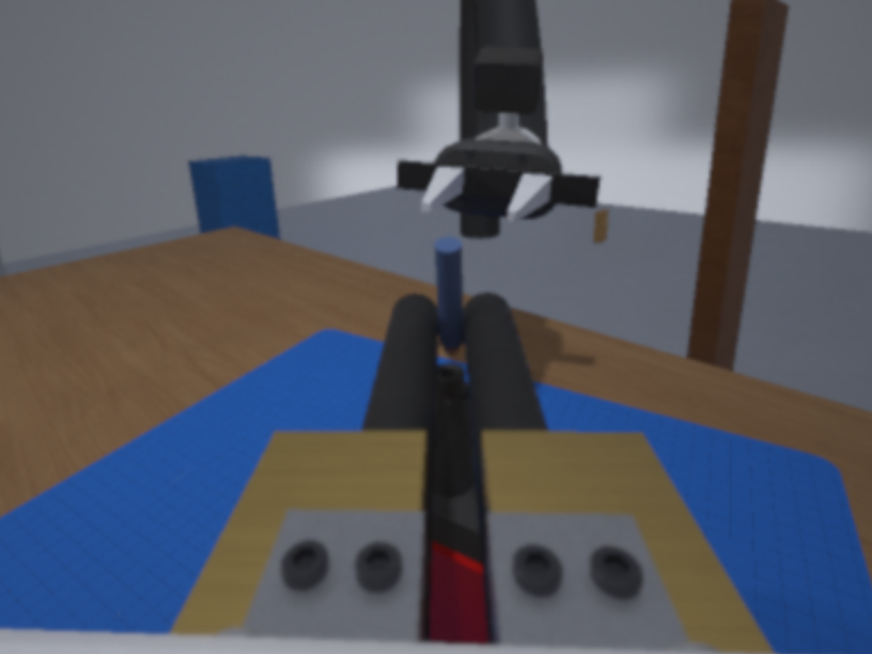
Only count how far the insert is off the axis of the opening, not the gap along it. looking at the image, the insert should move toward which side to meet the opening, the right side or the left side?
the left side
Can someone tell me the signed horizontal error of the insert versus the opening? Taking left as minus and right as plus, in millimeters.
+1.5 mm
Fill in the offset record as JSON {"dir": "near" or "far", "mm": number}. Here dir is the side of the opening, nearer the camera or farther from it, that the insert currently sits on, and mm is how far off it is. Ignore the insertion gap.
{"dir": "near", "mm": 2.4}
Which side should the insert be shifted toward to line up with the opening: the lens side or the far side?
the far side
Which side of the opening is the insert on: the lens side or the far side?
the lens side
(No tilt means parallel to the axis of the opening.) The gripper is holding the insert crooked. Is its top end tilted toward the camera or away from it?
toward
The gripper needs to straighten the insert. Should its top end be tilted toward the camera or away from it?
away
